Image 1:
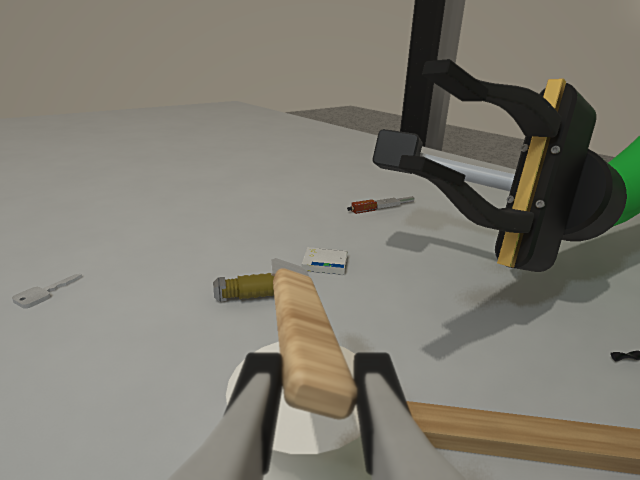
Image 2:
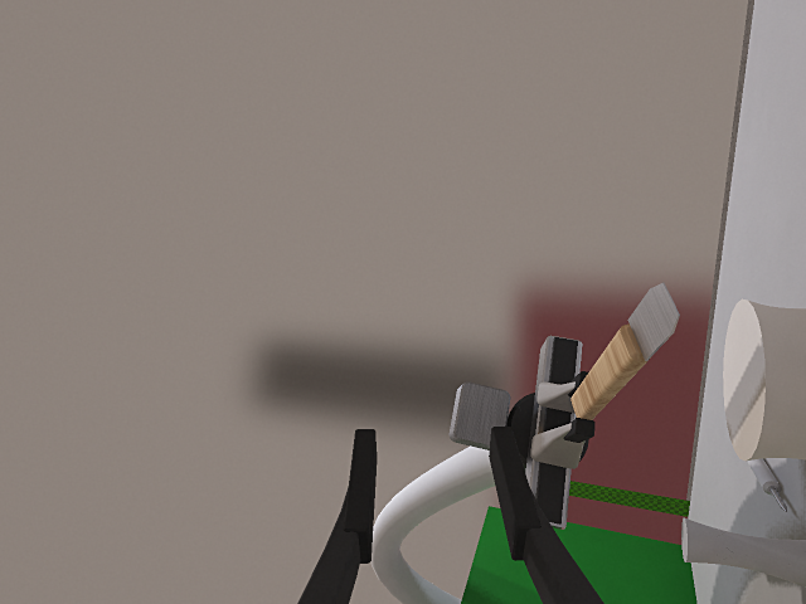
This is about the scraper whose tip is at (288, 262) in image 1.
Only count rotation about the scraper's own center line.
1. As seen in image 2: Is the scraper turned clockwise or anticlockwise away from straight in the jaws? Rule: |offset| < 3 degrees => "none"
Anticlockwise
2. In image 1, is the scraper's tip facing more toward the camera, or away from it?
Away
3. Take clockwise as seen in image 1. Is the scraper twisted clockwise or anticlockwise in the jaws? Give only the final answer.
Clockwise
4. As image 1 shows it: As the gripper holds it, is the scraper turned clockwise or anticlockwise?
Clockwise
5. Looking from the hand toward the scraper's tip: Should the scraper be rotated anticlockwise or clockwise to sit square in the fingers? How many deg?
Anticlockwise, 21 degrees
